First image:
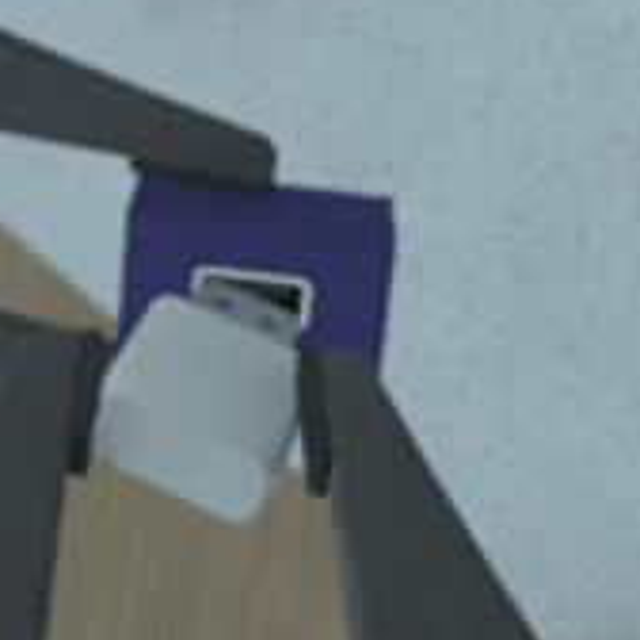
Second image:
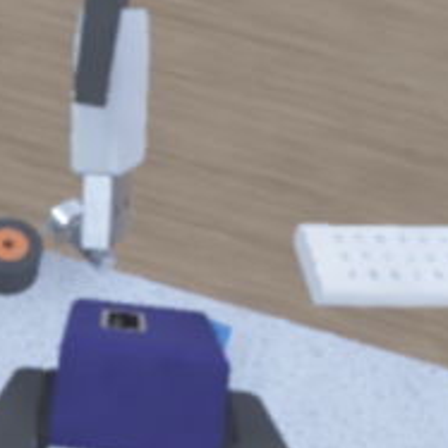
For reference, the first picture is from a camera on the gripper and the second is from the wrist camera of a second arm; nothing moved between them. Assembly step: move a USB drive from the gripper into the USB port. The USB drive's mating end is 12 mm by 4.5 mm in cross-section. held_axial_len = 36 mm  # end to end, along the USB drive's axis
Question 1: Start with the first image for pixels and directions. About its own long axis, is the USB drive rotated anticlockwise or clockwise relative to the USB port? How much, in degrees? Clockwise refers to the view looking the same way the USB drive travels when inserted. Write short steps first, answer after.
Across its leading end, its midline runs from x=198, y=290 to x=295, y=335
Matched to the USB port, that would run from x=195, y=303 to x=299, y=322
So it's rolled about 15° clockwise
Answer: clockwise, 15°
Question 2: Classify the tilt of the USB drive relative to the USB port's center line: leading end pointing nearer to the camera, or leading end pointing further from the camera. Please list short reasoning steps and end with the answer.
If it were straight, the USB drive would be seen about 26° from end-on
It's seen about 23° from end-on
Its rear end leans 26 - 23 = 3° nearer to the camera, so its leading end points further from the camera
Answer: further
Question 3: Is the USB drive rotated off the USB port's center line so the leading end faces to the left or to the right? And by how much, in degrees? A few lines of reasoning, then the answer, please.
Leading end at x=246, y=312
30 mm back along its center line: x=192, y=427
If it were straight, that would be at x=229, y=452
The difference has a component of 39.8 px to the left
At about 10.59 px/mm, that's 39.8 / 10.59 = 3.8 mm
Its rear end leans asin(3.8 / 30) = 7° that way, so its leading end points to the right
Answer: right, 7°
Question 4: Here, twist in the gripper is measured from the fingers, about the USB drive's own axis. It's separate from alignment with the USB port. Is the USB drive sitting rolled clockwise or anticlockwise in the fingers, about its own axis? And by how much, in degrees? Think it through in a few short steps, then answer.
Across its leading end, its midline runs from x=198, y=290 to x=295, y=335
Square in the fingers, that would run from x=195, y=304 to x=299, y=321
So it's rolled about 16° clockwise
Answer: clockwise, 16°
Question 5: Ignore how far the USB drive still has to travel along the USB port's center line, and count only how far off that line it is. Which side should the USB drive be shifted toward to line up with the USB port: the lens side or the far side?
the far side
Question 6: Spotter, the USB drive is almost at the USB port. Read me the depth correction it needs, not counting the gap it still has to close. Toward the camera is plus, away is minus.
-4.0 mm
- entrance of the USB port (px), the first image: x=250, y=298
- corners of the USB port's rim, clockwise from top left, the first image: x=201, y=272, x=304, y=285, x=300, y=324, x=197, y=311
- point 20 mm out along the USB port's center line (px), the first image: x=241, y=377
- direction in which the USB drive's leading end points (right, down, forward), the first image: [0.25, -0.16, 0.95]
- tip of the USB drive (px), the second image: x=106, y=240
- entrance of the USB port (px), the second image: x=123, y=320
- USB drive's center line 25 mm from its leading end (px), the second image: x=112, y=83
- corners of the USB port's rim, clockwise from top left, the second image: x=107, y=310, x=139, y=314, x=140, y=330, x=106, y=326
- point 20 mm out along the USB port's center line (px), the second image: x=136, y=195
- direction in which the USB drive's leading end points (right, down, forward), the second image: [-0.03, 0.99, 0.16]
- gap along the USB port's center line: 12.3 mm
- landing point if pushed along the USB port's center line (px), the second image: x=98, y=317
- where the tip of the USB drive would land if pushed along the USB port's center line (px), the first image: x=252, y=268
